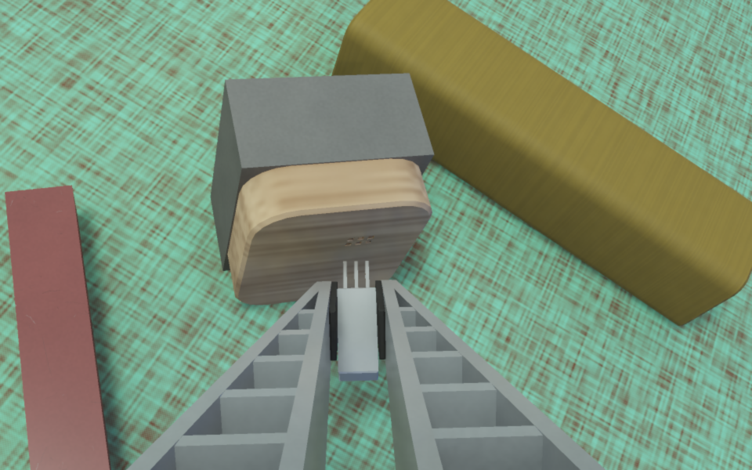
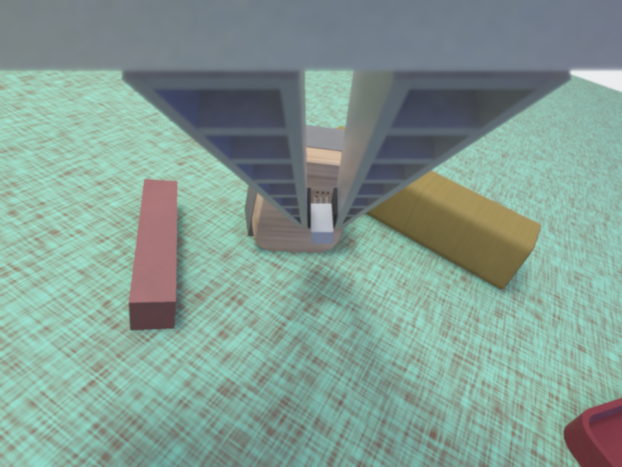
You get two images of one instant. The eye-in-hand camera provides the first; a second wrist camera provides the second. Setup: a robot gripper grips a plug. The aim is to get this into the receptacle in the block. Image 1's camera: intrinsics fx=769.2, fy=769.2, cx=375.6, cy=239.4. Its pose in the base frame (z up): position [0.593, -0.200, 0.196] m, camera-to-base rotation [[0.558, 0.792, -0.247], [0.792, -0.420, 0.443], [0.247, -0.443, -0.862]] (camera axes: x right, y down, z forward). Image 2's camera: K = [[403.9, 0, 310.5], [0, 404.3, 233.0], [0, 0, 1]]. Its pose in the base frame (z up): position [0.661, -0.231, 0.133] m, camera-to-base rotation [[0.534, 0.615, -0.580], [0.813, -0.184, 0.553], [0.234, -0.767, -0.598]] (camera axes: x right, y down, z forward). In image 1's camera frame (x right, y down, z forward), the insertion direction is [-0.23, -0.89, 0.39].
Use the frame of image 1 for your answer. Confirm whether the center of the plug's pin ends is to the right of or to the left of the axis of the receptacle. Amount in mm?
left, 2.2 mm

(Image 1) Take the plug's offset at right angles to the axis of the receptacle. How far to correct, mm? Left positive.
-2.2 mm

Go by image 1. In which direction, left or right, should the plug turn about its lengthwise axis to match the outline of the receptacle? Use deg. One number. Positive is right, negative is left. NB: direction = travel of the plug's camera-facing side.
+13

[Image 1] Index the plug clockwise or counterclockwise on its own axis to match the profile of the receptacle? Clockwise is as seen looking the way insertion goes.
clockwise

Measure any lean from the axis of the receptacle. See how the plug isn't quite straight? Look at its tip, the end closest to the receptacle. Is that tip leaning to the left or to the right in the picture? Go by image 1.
Right

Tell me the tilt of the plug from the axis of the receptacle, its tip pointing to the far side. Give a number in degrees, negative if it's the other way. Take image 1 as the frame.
+5

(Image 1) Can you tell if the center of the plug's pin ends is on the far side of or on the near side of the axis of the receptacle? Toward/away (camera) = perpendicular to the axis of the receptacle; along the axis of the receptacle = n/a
near side

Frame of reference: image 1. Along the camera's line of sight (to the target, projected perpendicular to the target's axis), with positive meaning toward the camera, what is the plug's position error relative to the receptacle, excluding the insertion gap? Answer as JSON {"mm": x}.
{"mm": 2.7}
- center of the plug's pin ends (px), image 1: [355, 264]
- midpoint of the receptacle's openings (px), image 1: [359, 240]
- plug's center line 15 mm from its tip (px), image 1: [357, 324]
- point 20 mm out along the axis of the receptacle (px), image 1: [379, 318]
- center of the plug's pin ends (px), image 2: [320, 200]
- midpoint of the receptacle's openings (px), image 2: [322, 195]
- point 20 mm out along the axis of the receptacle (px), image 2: [332, 222]
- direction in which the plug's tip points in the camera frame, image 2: [0.00, -0.61, 0.80]
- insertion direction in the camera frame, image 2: [-0.20, -0.64, 0.74]
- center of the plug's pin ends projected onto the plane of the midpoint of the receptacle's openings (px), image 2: [317, 191]
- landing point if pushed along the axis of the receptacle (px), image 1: [349, 238]
